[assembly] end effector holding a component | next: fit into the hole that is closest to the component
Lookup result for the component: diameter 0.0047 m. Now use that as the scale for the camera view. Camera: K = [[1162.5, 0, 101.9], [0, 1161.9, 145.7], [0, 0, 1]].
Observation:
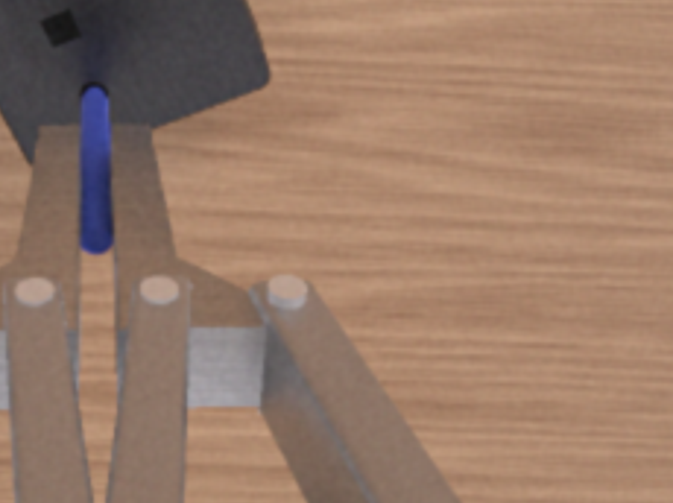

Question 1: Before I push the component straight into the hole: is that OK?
Yes. It's lined up and straight, so push it straight in.
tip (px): x=94, y=95
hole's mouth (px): x=94, y=94
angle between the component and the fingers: 0°
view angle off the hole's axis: 29°
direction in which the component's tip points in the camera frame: [-0.01, -0.52, 0.85]
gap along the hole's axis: 0 mm
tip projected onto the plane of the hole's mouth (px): x=94, y=94
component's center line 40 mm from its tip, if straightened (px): x=96, y=231
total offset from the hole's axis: 0 mm
